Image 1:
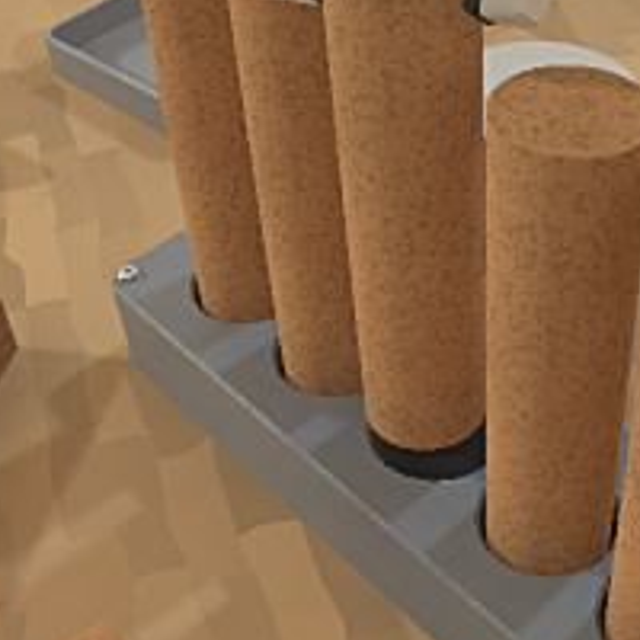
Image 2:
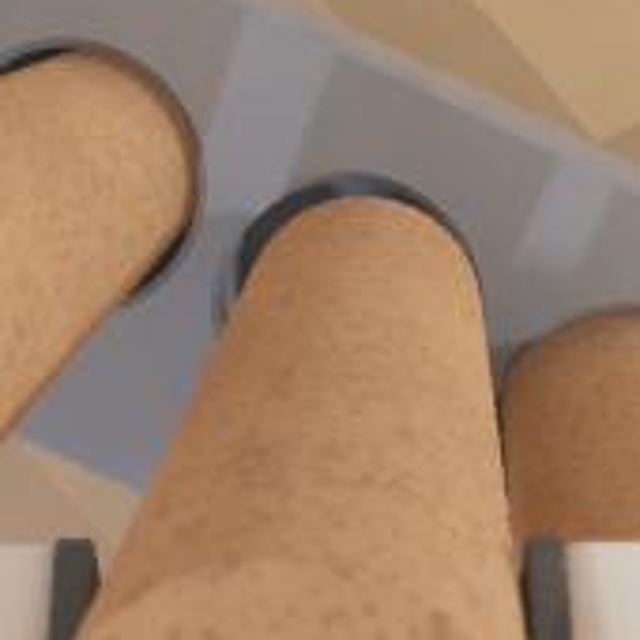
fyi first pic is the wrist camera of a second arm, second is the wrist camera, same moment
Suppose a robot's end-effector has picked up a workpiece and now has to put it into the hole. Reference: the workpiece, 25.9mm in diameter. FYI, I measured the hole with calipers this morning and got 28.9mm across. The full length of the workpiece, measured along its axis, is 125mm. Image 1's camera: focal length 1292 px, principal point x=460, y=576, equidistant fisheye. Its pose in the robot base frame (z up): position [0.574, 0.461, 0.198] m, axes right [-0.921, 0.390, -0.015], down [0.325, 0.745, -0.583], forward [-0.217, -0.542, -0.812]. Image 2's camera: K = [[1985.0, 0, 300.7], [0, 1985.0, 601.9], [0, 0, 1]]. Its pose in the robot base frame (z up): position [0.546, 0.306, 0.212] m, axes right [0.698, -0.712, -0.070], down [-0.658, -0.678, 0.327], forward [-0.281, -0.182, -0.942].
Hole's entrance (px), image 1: x=437, y=427
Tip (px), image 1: x=426, y=404
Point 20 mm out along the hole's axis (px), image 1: x=434, y=362
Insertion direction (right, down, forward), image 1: [0.01, 0.58, 0.81]
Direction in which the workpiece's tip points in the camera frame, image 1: [0.02, 0.59, 0.81]
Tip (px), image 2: x=362, y=316
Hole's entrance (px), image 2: x=346, y=310
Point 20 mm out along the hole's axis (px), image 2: x=337, y=347
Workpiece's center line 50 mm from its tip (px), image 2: x=343, y=431
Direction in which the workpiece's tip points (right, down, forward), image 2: [0.06, -0.33, 0.94]
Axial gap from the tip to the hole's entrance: 0.73 cm
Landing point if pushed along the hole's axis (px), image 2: x=364, y=304
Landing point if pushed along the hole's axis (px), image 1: x=427, y=427

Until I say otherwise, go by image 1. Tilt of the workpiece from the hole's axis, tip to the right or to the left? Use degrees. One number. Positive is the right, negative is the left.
0

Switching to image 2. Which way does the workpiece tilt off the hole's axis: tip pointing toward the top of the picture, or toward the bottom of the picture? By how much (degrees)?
0°
